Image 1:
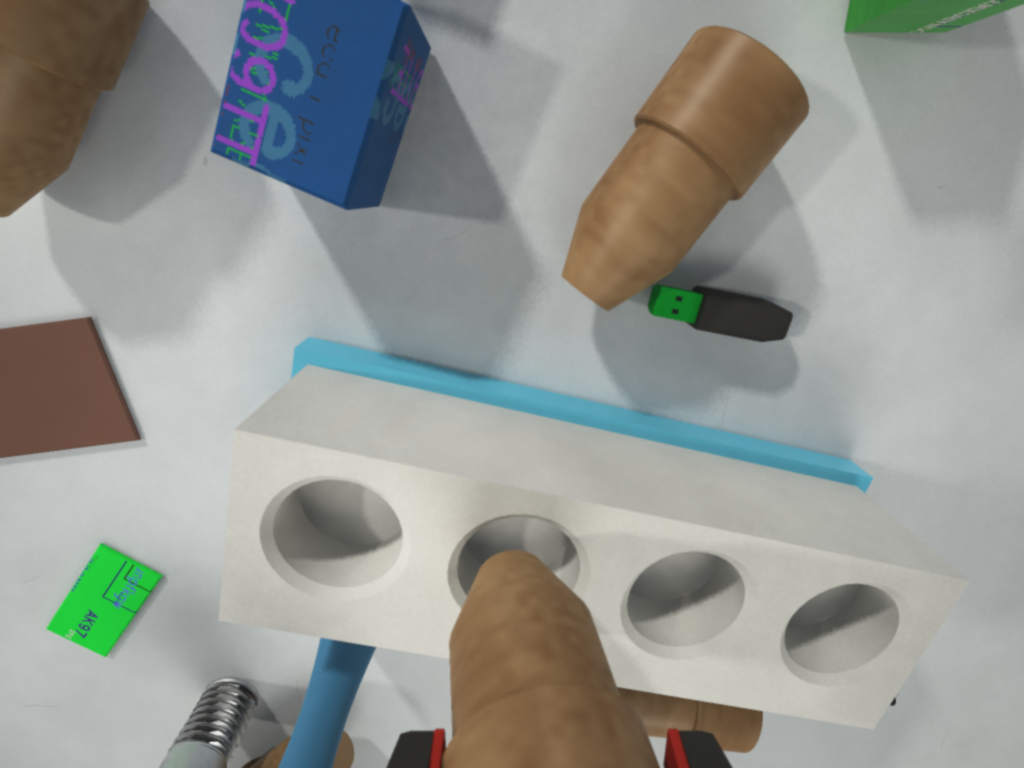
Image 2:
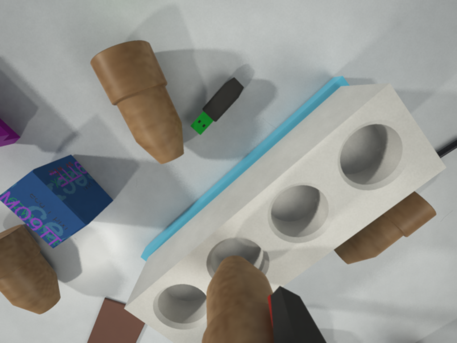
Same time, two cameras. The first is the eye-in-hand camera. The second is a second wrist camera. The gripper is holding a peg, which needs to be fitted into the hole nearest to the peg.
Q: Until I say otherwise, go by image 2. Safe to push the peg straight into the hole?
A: Not yet. Tilt the peg's tail end 6 deg left and 4 deg away from the camera, pivoting on its tip. Move the peg 2.2 mm right and 0.6 mm towards the camera. Then push it straight in.
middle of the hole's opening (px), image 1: (519, 575)
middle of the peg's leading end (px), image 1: (511, 578)
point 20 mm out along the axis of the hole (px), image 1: (522, 647)
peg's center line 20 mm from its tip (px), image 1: (525, 655)
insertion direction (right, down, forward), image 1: [-0.03, -0.34, 0.94]
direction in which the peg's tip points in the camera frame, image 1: [-0.15, -0.37, 0.92]
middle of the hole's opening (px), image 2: (238, 264)
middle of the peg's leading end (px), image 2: (233, 268)
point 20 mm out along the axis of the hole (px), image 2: (240, 296)
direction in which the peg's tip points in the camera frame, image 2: [-0.12, -0.23, 0.97]
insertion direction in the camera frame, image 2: [-0.02, -0.31, 0.95]
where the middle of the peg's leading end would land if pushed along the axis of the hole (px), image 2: (233, 265)
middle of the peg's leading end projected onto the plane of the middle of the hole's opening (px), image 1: (510, 570)
